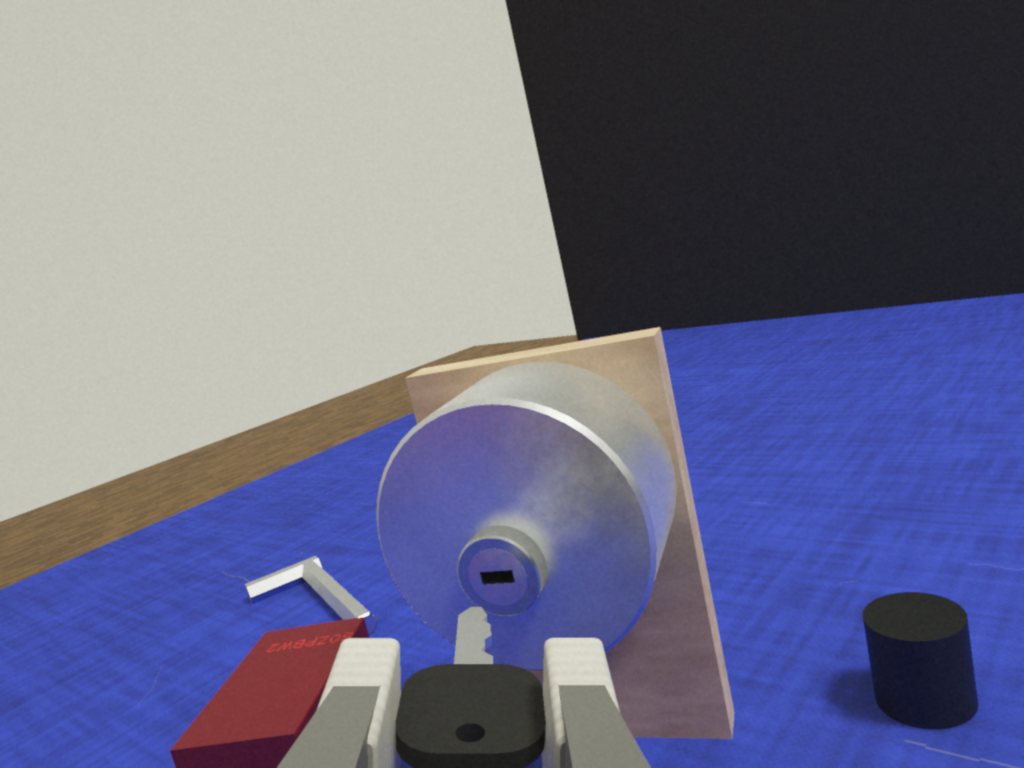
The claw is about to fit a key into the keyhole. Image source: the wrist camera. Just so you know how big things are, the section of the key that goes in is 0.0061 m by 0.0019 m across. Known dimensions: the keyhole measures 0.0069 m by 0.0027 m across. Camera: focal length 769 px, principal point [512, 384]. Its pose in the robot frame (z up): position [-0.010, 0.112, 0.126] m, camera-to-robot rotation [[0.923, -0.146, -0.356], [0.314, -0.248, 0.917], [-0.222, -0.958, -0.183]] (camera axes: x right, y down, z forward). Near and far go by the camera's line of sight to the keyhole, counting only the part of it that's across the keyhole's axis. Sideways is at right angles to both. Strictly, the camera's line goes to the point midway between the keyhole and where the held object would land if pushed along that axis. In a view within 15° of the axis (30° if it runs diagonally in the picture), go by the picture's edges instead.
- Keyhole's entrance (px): [497, 577]
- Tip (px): [476, 611]
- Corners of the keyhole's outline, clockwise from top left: [479, 572], [512, 569], [515, 582], [482, 584]
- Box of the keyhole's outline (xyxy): [479, 569, 515, 584]
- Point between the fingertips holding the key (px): [472, 700]
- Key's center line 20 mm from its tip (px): [473, 675]
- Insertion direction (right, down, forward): [0.31, -0.25, 0.92]
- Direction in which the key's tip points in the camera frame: [-0.02, -0.20, 0.98]
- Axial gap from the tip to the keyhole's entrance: 11.8 mm
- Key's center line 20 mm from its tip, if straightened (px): [430, 678]
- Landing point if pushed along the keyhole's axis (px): [497, 580]
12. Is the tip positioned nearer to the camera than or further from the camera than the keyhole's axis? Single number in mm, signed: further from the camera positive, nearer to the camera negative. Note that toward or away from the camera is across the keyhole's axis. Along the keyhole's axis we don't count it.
0.4
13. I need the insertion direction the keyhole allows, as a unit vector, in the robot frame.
[0.00, 1.00, 0.00]
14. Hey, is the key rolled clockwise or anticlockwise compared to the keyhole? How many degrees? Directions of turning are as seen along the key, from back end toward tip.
14° clockwise
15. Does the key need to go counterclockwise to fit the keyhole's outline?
Yes
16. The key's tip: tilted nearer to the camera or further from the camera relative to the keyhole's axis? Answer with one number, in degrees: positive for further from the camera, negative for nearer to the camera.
13
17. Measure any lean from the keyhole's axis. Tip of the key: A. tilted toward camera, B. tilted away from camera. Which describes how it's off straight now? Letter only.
B
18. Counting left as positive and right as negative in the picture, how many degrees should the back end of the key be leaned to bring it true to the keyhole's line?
15°
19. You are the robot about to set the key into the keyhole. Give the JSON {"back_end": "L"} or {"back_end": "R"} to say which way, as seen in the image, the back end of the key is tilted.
{"back_end": "R"}
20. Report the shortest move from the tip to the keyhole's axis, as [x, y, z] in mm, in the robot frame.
[0.0, 0.0, 0.6]
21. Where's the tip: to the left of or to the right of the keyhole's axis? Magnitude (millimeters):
0.4 mm right
